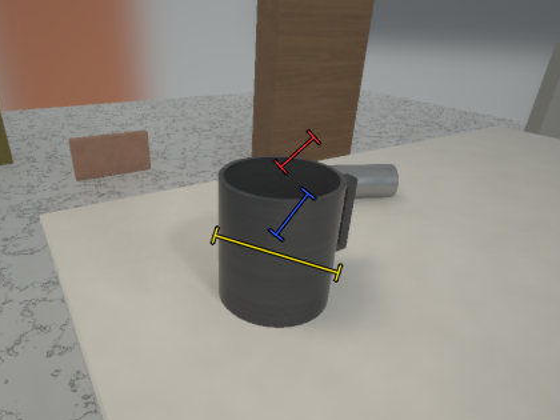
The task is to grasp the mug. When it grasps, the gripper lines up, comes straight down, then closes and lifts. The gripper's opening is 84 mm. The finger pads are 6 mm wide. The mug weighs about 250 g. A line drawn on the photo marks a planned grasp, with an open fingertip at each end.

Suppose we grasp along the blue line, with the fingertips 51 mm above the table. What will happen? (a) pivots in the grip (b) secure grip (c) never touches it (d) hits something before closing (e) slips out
b
